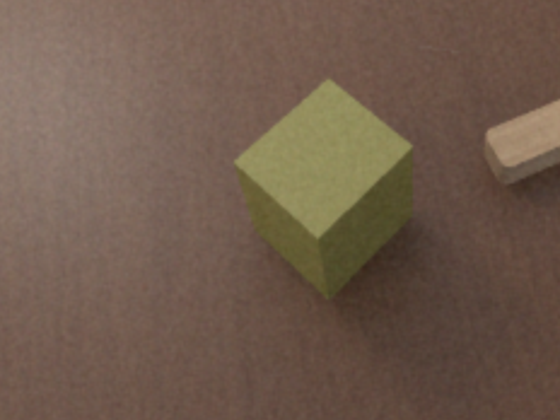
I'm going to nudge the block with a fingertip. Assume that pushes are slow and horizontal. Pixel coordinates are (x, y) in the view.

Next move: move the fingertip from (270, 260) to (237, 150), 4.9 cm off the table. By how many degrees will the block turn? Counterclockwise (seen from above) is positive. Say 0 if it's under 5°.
-22
